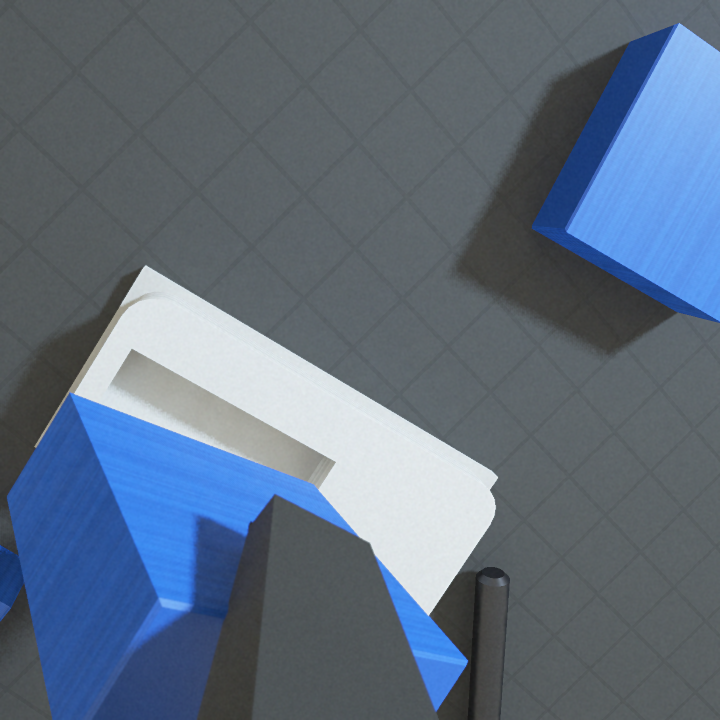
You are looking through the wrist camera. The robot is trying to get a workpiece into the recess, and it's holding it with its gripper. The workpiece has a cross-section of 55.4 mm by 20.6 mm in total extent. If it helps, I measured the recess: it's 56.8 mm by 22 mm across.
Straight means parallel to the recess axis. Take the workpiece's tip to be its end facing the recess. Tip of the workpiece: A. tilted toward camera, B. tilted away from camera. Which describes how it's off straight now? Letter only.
A

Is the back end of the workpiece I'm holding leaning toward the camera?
No.

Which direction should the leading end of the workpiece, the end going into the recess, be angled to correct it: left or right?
right

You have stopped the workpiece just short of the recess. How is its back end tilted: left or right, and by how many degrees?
Right, 21°

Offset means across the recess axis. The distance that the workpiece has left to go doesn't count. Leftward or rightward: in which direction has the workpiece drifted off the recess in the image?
Leftward

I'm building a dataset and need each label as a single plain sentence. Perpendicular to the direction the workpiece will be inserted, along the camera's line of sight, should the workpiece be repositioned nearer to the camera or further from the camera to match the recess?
It should be repositioned further from the camera.

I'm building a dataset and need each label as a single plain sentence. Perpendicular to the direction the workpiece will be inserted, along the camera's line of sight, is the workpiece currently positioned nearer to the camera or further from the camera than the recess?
It is positioned nearer to the camera.
